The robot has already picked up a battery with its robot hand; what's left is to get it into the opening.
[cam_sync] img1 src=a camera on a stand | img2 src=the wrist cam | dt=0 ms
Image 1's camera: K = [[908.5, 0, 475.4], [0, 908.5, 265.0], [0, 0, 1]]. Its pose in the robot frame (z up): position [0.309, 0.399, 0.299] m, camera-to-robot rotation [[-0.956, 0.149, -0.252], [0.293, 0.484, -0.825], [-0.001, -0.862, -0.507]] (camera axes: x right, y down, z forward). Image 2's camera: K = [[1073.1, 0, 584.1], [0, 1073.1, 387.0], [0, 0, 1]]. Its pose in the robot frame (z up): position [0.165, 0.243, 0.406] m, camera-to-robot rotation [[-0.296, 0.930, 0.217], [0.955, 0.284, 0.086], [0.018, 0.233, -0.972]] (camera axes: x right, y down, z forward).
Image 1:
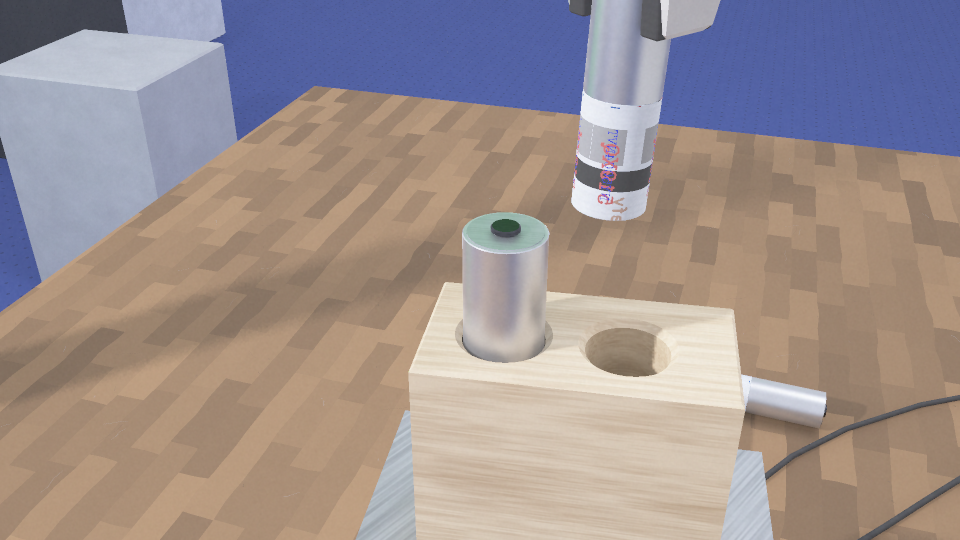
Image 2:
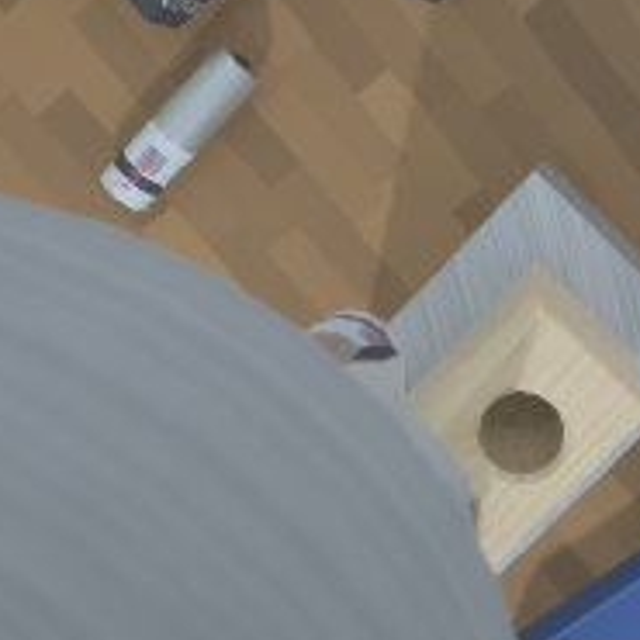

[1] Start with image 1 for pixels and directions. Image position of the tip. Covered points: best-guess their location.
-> (608,205)
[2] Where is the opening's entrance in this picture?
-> (628,346)
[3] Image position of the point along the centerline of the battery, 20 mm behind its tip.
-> (618,128)
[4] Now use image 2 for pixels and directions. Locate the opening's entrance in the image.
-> (521,435)
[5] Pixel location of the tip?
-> (354,356)
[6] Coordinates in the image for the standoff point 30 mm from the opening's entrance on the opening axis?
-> (514,479)
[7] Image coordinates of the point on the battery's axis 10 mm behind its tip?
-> (344,364)
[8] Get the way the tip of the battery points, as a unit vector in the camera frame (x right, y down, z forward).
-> [-0.03, -0.19, 0.98]
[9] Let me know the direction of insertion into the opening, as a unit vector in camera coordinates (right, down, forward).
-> [-0.02, -0.23, 0.97]
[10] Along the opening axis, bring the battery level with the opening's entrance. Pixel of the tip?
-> (367,341)
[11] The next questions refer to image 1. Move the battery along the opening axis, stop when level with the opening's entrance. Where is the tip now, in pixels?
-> (603,259)
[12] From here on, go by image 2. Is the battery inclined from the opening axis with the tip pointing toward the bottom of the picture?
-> Yes
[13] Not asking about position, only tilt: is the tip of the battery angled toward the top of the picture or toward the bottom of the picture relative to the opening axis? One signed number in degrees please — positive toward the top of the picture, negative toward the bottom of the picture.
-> -2
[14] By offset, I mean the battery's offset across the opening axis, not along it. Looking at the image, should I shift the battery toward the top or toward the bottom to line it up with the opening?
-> Shift it toward the bottom of the image.
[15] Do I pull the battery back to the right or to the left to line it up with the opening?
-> right
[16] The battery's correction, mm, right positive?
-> 32.0 mm
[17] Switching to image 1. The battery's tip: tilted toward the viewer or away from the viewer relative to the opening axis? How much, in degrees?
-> Toward, 1°
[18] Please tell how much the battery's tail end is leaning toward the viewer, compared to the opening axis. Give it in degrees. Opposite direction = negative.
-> -1
